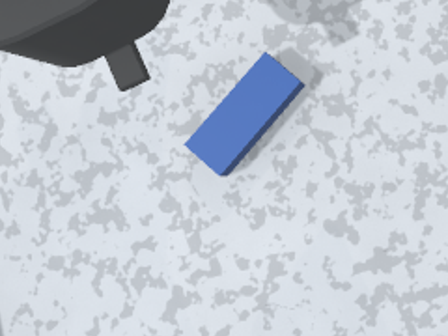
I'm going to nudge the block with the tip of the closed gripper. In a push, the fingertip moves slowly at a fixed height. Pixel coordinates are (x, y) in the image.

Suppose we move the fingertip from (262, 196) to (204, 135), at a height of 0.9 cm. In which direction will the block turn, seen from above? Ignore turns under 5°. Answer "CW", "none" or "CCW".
CW
